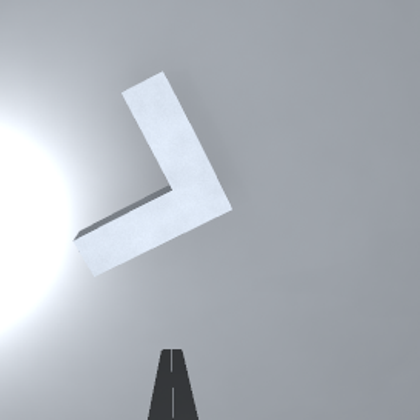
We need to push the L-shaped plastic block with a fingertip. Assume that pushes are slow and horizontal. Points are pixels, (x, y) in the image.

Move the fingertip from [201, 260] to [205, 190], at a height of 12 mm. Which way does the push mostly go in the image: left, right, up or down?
up

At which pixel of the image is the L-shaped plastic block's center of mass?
[158, 185]

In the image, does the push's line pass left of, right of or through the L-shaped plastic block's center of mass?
Right of it

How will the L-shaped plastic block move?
It slides, and turns counterclockwise by about 20° (seen from above).
